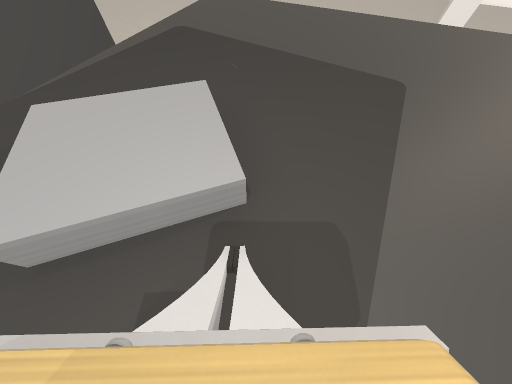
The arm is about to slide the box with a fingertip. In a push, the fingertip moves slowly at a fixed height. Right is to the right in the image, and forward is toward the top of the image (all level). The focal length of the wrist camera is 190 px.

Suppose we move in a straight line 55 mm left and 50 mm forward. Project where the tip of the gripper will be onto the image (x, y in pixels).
(152, 167)

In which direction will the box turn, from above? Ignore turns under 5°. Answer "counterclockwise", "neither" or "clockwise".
neither

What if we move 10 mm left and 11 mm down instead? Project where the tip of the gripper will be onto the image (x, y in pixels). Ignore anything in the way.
(217, 254)

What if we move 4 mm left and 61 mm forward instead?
(234, 156)
